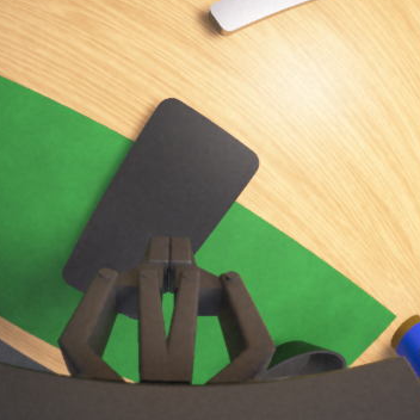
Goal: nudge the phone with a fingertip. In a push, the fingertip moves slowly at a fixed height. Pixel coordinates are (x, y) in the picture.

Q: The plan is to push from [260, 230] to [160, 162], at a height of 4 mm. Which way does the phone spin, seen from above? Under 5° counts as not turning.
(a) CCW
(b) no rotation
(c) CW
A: a
